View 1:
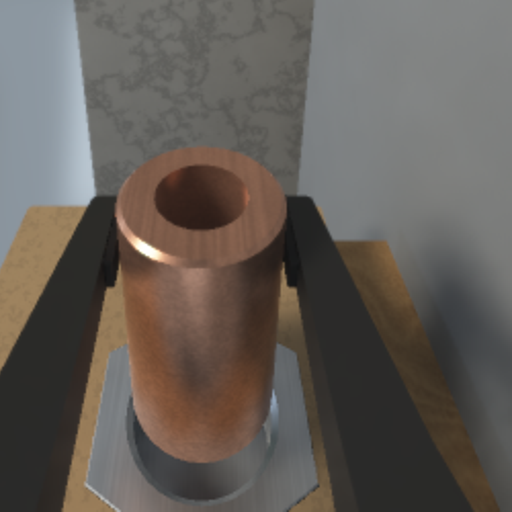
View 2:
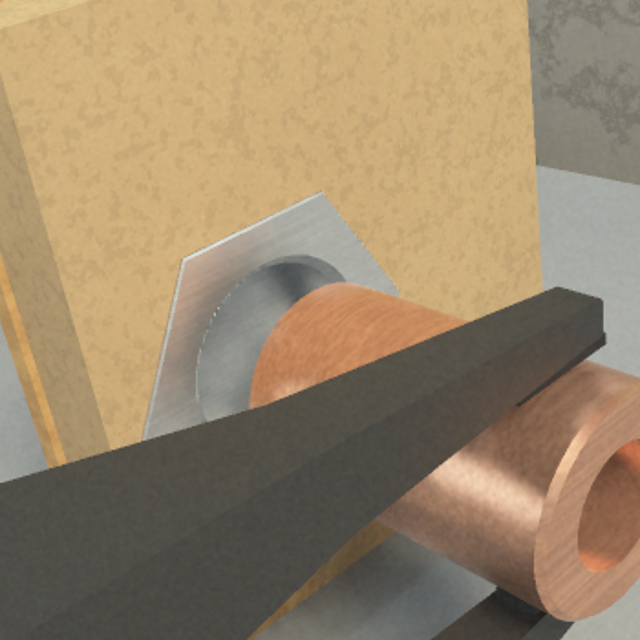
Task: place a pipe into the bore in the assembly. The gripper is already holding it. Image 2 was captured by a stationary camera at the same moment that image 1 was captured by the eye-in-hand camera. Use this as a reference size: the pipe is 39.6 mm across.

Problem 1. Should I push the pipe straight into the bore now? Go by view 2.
Yes. It's lined up and straight, so slide it straight in.
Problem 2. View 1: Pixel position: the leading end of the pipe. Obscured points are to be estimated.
[202, 380]
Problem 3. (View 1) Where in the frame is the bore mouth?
[202, 410]
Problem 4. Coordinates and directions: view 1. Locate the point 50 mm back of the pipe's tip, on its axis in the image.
[201, 247]
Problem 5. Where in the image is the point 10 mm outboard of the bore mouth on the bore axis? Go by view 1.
[202, 388]
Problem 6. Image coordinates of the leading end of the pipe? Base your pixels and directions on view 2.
[327, 379]
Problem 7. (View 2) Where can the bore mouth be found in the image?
[282, 360]
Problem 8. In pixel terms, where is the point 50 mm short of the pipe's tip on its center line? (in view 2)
[533, 468]
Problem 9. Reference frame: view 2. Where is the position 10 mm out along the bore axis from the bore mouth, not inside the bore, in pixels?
[315, 374]
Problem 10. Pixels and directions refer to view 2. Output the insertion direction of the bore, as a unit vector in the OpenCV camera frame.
[-0.65, -0.27, 0.71]
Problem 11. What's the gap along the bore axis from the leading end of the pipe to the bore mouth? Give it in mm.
13.4 mm
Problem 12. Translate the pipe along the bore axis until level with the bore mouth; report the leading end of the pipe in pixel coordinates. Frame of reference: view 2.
[283, 360]
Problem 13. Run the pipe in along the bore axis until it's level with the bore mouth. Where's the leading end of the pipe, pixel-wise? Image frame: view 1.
[202, 410]
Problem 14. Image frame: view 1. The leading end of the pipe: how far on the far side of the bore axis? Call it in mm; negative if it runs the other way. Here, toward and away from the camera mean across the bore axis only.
0.1
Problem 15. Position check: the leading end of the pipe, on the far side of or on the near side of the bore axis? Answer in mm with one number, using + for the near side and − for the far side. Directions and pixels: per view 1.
-0.1
